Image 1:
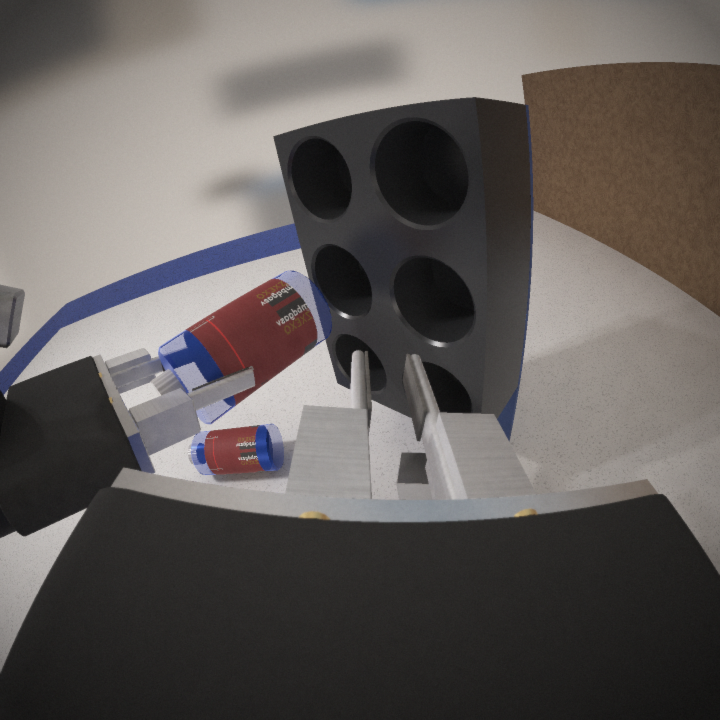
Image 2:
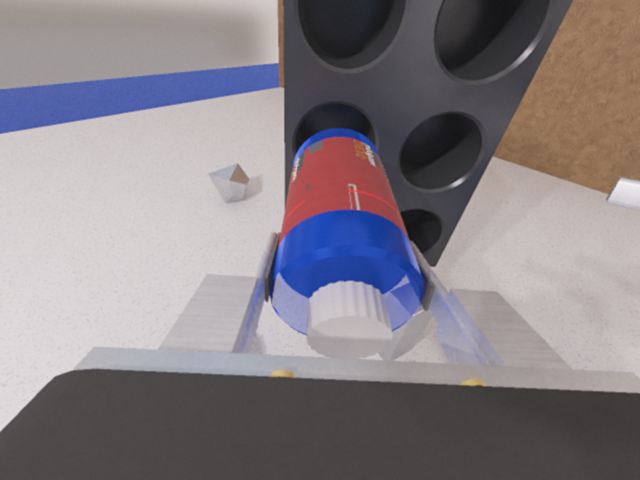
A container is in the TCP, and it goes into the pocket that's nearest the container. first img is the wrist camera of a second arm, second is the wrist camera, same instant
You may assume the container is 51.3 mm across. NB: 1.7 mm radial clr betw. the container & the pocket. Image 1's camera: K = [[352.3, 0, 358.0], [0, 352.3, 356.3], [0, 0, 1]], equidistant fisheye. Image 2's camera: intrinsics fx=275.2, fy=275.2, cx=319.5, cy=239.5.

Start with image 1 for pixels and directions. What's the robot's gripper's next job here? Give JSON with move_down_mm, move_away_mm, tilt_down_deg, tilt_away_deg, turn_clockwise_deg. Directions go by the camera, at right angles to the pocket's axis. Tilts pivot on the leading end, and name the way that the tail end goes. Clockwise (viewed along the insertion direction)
{"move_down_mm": -0.6, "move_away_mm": -0.3, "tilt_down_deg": 0, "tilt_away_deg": 0, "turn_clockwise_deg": 0}
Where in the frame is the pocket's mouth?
[339, 283]
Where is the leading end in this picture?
[305, 305]
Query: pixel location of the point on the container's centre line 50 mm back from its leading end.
[243, 345]
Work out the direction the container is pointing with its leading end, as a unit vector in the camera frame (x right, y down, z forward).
[0.65, -0.53, 0.54]
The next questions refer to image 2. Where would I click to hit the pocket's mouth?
[335, 147]
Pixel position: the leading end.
[336, 171]
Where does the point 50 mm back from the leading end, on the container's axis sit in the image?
[340, 222]
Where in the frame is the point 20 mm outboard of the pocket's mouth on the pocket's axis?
[336, 160]
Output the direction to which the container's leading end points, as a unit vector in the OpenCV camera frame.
[0.01, -0.66, 0.75]
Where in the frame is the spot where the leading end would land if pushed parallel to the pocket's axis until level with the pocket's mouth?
[335, 148]
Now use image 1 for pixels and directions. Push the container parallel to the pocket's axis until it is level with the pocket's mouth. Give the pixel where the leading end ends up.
[340, 283]
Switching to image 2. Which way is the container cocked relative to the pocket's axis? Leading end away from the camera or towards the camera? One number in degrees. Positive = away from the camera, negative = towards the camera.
0
